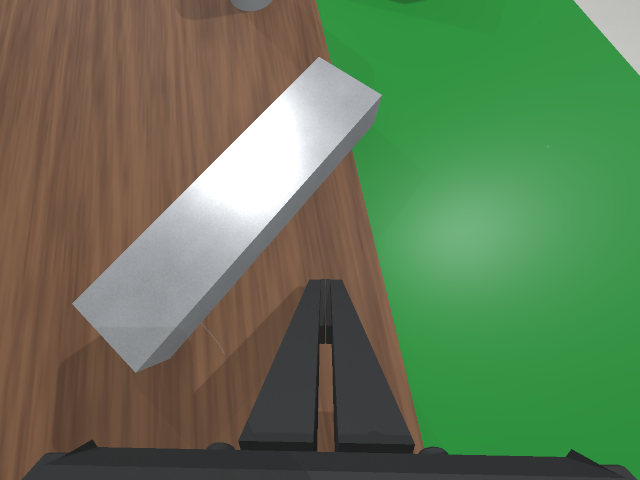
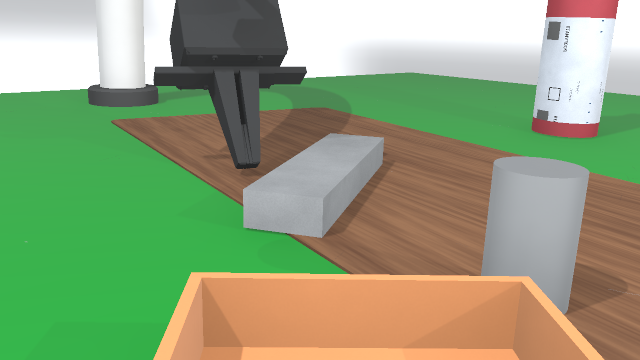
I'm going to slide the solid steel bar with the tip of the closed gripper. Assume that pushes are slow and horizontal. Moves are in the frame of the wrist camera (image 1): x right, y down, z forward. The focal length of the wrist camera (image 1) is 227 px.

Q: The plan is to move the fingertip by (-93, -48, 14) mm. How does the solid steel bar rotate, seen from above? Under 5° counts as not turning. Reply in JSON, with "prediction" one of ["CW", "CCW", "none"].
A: {"prediction": "CW"}

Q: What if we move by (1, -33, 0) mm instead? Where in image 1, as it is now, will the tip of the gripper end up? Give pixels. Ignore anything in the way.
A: (327, 221)

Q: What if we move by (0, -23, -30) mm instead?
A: (327, 242)
